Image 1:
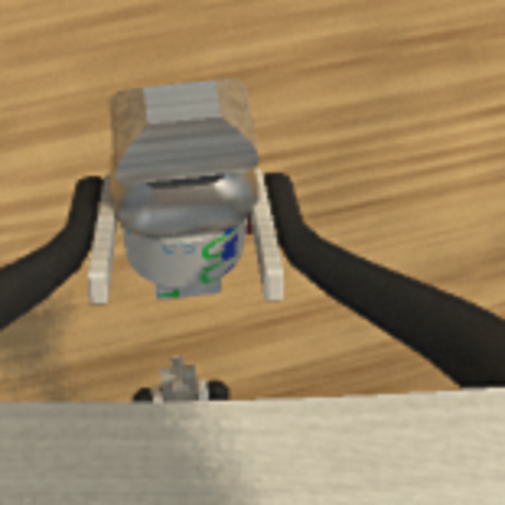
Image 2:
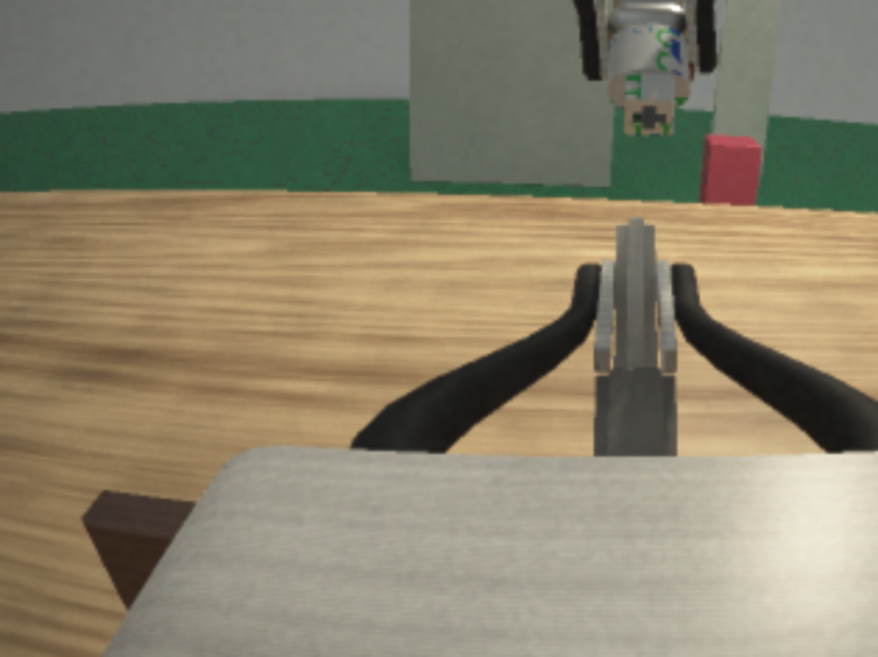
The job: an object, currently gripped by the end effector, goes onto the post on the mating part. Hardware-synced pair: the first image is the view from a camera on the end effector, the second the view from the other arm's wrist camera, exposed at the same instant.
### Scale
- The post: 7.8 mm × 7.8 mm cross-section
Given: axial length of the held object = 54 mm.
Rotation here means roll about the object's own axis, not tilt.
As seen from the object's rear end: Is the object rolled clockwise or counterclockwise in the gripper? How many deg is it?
5.9° counterclockwise
